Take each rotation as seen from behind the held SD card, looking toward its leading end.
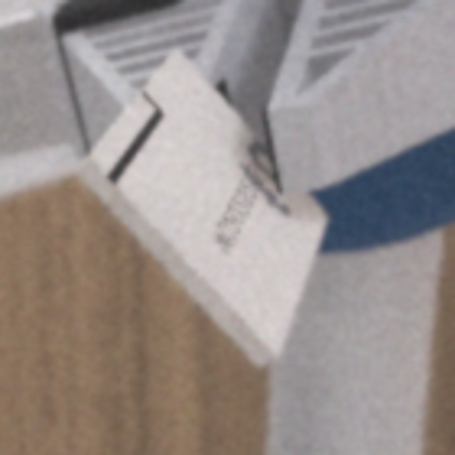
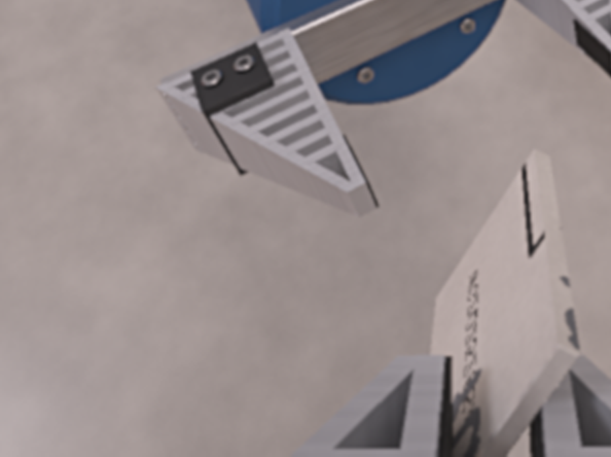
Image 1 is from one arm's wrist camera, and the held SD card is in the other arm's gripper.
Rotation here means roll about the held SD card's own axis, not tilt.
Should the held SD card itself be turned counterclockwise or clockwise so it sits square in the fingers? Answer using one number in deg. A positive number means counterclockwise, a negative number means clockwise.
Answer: 30.2
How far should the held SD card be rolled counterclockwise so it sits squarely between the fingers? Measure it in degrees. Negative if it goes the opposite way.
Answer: 30.2
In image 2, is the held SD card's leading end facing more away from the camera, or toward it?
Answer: Away
